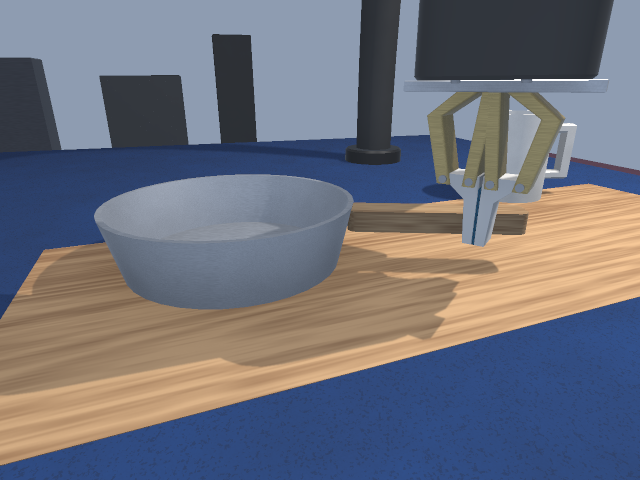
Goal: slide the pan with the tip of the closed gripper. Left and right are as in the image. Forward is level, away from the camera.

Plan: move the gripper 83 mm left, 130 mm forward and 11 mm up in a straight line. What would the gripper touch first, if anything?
The pan
